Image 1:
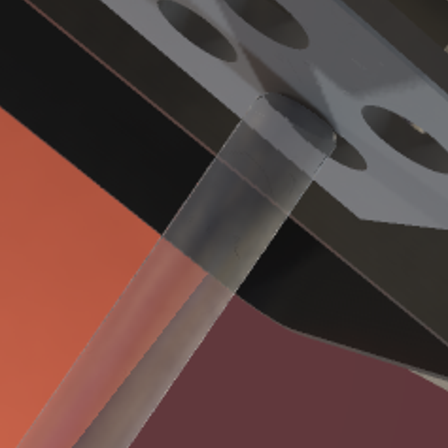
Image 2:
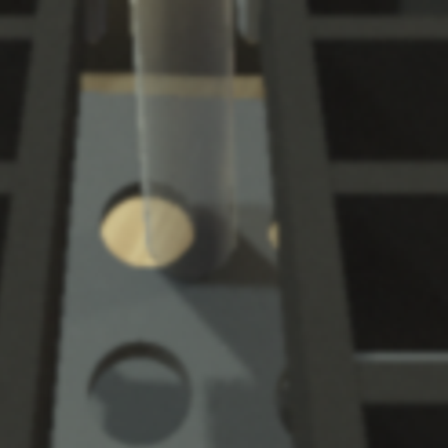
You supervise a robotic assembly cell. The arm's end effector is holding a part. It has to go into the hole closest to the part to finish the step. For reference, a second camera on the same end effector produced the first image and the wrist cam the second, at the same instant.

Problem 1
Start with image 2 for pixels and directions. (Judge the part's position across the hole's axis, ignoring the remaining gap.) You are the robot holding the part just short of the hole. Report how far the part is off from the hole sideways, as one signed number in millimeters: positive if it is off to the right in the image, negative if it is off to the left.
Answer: +6 mm
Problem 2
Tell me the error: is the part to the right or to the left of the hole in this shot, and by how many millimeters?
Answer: To the right, 6 millimeters
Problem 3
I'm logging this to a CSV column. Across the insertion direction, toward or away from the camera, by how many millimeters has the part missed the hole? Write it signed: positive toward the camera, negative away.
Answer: 3
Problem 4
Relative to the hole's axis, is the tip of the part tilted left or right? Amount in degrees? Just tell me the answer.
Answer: Right, 3.6°
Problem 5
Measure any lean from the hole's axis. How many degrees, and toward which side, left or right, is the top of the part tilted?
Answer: 3.6 degrees, left
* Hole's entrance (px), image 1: (326, 140)
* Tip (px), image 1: (299, 115)
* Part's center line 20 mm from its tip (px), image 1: (210, 246)
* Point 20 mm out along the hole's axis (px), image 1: (231, 263)
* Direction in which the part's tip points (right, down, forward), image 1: [0.56, -0.83, -0.03]
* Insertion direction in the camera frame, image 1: [0.61, -0.79, -0.02]
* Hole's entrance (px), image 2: (148, 222)
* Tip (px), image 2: (190, 240)
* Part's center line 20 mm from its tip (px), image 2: (186, 134)
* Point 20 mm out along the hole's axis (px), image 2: (151, 117)
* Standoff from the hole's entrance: 0 mm
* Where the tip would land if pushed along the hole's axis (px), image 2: (190, 242)
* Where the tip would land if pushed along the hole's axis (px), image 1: (302, 112)
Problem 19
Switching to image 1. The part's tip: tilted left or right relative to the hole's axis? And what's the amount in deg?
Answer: Left, 3.3°
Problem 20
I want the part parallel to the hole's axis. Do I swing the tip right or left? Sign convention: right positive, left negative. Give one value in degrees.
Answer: 3.3
